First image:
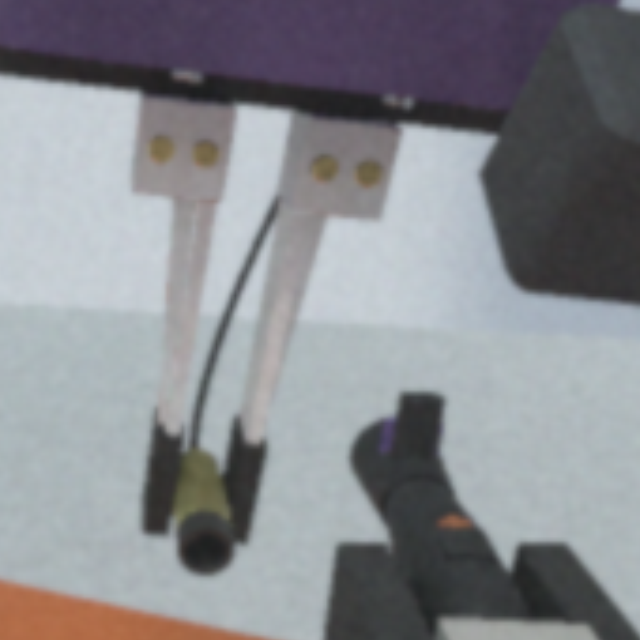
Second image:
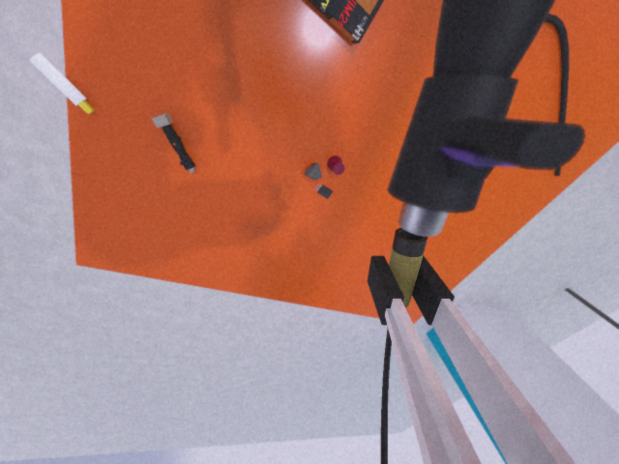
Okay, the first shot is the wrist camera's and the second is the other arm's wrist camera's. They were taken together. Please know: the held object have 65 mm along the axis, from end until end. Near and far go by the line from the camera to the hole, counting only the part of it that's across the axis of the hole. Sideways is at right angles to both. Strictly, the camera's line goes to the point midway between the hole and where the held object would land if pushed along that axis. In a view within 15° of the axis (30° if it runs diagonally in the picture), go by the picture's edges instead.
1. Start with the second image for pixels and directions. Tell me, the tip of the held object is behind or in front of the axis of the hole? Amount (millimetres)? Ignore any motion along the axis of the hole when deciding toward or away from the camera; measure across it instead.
45.6 mm in front
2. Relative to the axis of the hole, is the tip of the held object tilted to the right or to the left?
left
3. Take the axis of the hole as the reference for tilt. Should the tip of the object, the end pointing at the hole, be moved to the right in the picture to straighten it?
Yes
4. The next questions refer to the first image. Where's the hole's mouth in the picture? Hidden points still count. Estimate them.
(206, 552)
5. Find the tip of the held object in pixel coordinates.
(385, 439)
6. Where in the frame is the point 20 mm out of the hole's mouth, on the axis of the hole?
(215, 616)
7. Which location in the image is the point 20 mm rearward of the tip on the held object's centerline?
(415, 502)
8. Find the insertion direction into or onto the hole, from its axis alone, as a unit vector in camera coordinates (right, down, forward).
[0.01, -0.44, 0.90]
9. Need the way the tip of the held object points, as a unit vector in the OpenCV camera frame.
[0.07, -0.41, 0.91]
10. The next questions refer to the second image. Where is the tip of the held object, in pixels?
(418, 226)
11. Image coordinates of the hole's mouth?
(411, 234)
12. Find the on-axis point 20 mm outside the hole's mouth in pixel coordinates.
(423, 182)
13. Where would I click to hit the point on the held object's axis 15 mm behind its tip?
(449, 134)
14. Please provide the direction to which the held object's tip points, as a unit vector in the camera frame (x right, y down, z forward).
[-0.06, 0.87, 0.50]
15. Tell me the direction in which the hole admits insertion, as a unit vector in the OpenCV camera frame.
[0.00, 0.88, 0.47]
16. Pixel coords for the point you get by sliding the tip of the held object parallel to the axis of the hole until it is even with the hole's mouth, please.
(394, 321)
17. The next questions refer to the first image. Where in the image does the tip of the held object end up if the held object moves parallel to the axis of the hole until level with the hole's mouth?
(350, 377)
